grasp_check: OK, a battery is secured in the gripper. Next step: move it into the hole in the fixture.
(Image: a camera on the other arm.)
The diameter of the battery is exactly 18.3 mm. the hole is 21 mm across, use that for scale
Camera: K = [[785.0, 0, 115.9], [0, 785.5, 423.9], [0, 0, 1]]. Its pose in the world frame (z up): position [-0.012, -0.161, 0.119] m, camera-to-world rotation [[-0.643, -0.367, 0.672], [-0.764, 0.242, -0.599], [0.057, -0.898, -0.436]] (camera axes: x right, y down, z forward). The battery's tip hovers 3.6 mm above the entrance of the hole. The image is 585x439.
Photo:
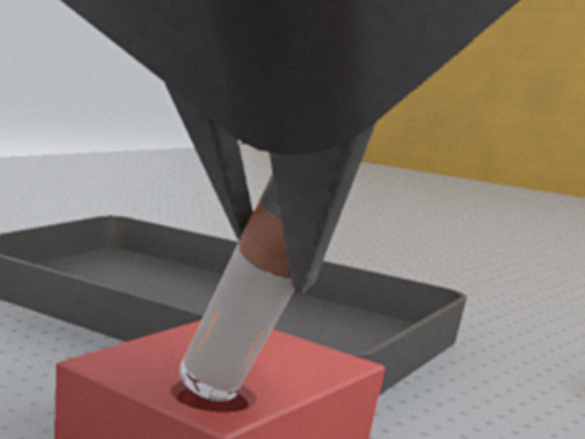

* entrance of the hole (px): x=213, y=394
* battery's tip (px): x=208, y=379
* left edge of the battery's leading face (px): x=178, y=369
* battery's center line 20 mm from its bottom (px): x=235, y=326
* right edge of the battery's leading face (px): x=237, y=390
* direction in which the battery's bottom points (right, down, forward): [-0.30, 0.70, 0.65]
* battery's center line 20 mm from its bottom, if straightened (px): x=215, y=313
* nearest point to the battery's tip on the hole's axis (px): x=214, y=382
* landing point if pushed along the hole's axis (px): x=206, y=391

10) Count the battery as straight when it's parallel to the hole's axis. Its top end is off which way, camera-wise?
Toward the camera.

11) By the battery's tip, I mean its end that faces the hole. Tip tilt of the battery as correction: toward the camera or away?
As correction, the tip should be tilted 14.3° toward the camera.

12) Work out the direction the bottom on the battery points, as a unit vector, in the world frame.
[0.37, 0.01, -0.93]

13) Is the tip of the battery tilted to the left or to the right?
The tip is tilted to the left.

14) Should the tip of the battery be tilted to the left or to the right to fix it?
The tip should be tilted to the right.

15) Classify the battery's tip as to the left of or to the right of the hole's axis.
left

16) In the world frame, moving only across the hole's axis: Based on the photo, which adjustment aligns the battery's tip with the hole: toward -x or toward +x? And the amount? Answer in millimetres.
2.7 mm -x

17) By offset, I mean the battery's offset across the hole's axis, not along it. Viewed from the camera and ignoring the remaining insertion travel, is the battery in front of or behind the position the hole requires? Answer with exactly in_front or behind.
behind

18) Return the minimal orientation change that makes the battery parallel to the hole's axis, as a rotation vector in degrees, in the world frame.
[-1, 22, 0]

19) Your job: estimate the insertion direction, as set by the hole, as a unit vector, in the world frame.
[0.00, 0.00, -1.00]
